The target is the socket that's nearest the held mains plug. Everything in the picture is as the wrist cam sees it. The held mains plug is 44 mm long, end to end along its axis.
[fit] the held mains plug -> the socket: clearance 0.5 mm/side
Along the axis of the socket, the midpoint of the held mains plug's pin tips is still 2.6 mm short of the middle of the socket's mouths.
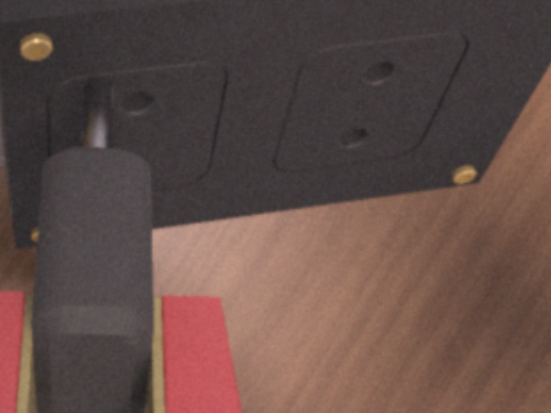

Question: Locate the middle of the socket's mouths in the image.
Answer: [134, 137]
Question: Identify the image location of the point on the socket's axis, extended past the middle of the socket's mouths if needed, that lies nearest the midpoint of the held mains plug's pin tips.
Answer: [137, 149]
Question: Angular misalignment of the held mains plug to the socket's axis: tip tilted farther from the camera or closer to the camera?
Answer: farther
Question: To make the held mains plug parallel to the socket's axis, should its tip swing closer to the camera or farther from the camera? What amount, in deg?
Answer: closer, 6°
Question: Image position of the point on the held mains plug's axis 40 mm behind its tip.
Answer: [91, 358]
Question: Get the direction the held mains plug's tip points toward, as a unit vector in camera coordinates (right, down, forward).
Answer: [0.01, -0.71, 0.71]
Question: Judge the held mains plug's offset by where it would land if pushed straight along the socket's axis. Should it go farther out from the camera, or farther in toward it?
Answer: Farther out from the camera, 9.4 mm.
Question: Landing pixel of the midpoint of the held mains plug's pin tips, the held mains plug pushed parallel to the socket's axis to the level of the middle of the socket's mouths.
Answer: [95, 112]
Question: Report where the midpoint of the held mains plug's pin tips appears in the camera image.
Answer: [97, 125]
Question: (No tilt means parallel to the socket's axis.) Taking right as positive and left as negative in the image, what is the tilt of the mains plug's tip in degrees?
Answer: 10°
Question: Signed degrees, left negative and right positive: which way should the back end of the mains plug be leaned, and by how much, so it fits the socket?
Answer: +10°
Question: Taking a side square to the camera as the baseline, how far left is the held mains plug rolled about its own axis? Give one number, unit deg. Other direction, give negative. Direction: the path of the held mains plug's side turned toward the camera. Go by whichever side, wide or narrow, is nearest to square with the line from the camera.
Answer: 0
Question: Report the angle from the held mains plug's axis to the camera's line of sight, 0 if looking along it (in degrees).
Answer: 50°
